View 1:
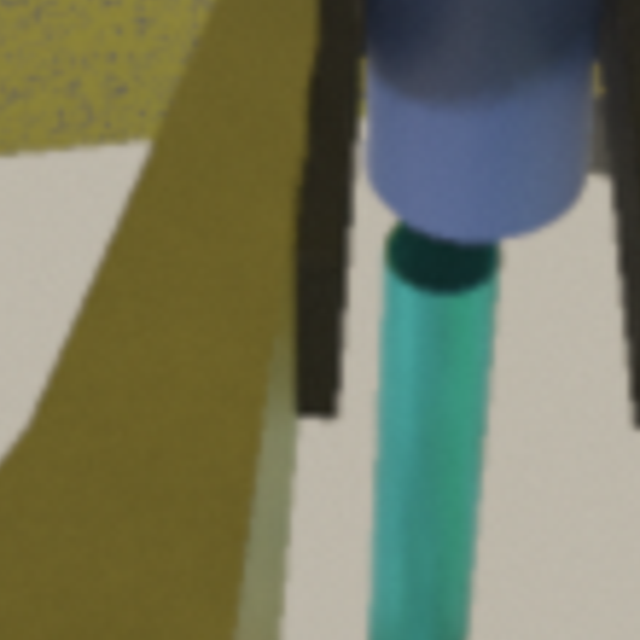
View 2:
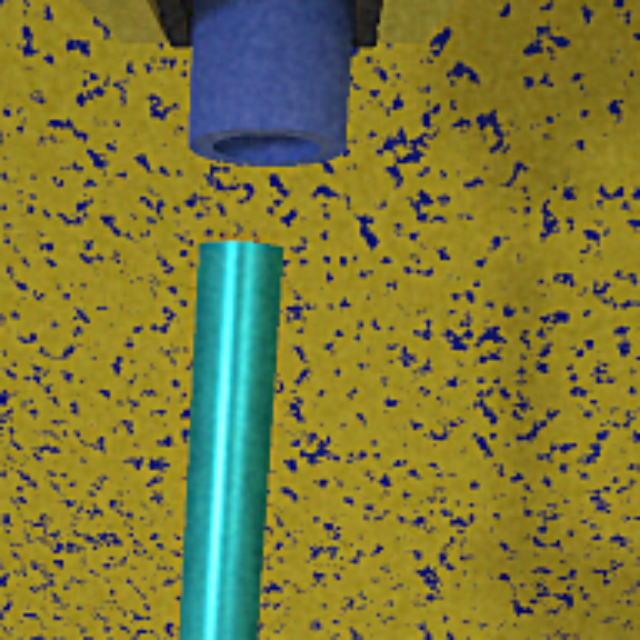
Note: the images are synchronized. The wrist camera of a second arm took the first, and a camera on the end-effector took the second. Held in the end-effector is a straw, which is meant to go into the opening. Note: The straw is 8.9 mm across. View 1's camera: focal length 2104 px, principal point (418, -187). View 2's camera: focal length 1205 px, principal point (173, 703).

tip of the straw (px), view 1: (442, 251)
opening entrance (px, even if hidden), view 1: (476, 163)
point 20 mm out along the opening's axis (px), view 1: (467, 364)
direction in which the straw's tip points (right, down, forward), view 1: [0.04, -0.82, -0.56]
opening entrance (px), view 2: (266, 148)
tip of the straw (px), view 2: (241, 246)
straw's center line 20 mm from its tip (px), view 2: (229, 443)
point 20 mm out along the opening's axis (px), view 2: (257, 353)
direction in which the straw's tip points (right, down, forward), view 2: [0.05, -0.97, -0.25]
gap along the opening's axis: 0.0093 m
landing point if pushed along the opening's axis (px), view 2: (245, 150)
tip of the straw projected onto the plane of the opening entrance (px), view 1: (446, 154)
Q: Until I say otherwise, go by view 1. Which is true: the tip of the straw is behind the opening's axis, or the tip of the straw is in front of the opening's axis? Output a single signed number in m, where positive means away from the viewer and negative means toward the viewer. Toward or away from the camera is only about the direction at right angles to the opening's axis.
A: +0.0008
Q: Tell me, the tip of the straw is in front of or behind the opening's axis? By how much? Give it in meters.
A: 0.0008 m behind
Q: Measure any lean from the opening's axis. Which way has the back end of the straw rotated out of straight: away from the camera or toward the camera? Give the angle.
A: Away from the camera, 3°
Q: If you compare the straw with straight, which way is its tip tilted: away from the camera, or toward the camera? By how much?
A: Toward the camera, 3 degrees
